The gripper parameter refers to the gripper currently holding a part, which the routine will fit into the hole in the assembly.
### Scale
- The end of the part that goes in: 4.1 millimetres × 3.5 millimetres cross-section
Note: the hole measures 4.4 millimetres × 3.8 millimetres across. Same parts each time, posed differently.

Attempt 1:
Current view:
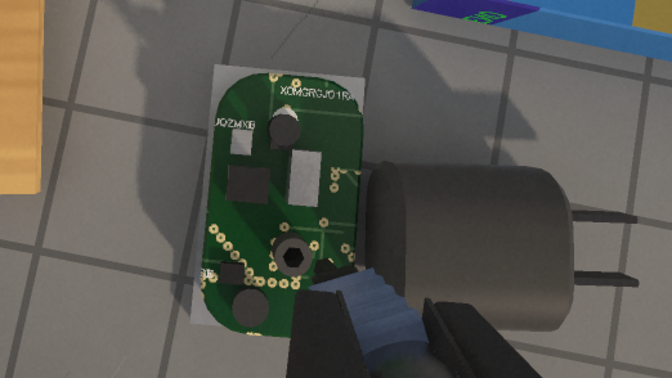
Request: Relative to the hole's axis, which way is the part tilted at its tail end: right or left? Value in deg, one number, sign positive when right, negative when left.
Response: 0.8
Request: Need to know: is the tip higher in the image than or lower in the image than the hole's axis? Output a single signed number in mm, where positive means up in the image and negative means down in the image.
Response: 0
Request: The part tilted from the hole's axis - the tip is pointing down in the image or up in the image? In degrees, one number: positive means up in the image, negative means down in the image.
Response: 0.1
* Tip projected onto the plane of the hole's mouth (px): (315, 256)

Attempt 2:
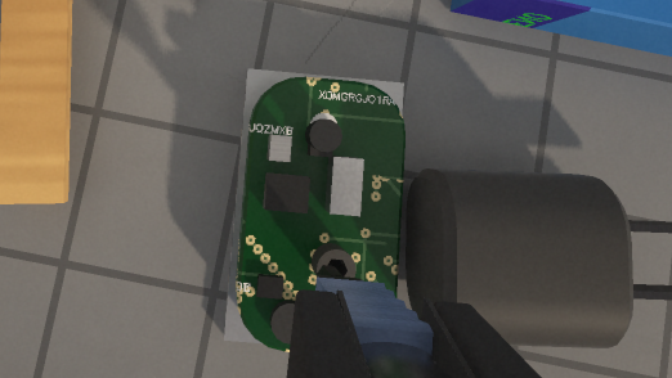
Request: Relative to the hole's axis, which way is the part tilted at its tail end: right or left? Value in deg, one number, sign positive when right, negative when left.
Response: -0.2
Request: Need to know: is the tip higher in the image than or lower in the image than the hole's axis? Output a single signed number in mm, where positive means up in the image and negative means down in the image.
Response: 0
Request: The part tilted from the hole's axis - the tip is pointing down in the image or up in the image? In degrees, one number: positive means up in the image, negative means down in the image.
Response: -0.3
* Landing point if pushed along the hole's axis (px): (324, 270)

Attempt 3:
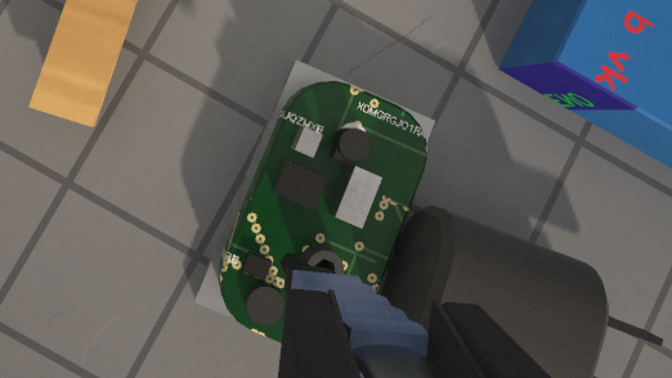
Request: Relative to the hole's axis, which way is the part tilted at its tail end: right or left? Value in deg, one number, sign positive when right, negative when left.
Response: 5.9
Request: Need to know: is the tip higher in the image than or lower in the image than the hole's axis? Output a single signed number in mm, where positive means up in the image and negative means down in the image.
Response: 3
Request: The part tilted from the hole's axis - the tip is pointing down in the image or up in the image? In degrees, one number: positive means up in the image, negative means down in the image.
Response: 1.7
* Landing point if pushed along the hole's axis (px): (283, 252)

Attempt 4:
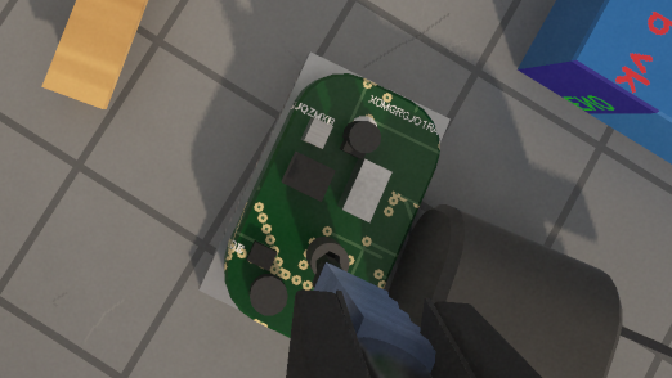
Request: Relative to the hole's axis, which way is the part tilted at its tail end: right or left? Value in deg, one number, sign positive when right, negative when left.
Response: 0.3
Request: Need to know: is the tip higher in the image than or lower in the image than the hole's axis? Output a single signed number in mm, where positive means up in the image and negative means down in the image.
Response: 1
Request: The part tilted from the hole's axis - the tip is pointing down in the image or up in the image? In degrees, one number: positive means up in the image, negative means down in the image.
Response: 1.7
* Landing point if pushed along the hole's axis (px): (319, 257)

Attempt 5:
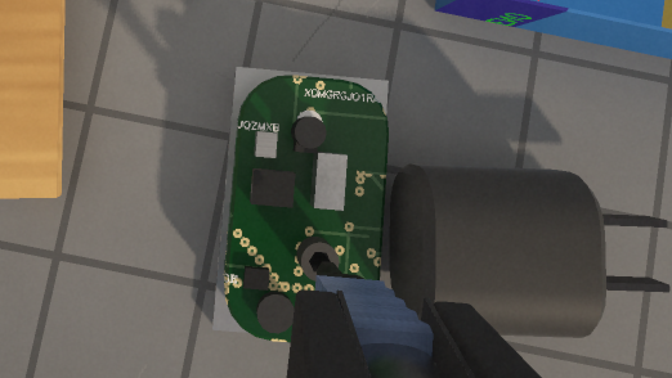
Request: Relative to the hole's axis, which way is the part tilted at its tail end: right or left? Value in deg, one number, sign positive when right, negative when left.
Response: 0.0
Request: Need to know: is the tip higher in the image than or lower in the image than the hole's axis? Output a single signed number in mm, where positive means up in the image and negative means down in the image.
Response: 0
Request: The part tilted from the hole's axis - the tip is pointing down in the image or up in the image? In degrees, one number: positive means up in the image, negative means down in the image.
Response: 0.0
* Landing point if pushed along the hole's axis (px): (320, 262)
